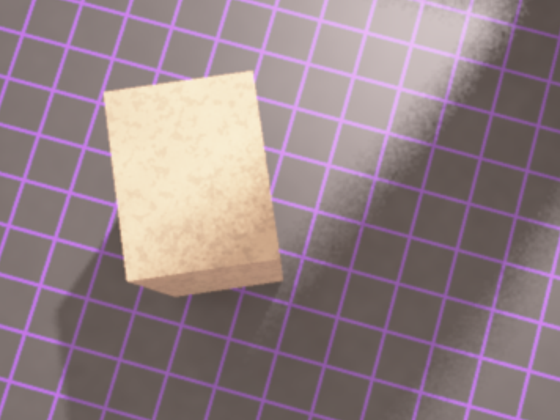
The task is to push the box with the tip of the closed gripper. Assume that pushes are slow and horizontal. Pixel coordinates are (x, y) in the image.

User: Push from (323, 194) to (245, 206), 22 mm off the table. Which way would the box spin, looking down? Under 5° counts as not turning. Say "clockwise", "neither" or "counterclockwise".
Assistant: neither
